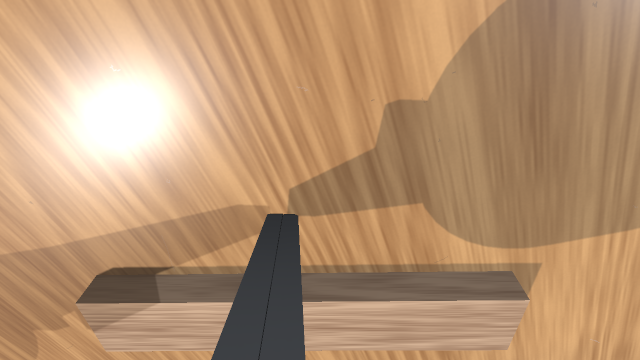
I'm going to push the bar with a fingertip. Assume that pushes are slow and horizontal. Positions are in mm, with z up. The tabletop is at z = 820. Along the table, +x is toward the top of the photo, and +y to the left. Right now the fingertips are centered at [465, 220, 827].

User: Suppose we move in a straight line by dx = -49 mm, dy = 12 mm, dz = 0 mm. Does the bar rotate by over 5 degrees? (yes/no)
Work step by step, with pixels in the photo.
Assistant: The push goes from [283, 222] to [259, 321].
In the photo, it goes mostly down.
The center of mass is at [301, 312].
The push's line passes left of the center of mass.
Pushing down, left of the center of mass, turns it counterclockwise.
Answer: yes
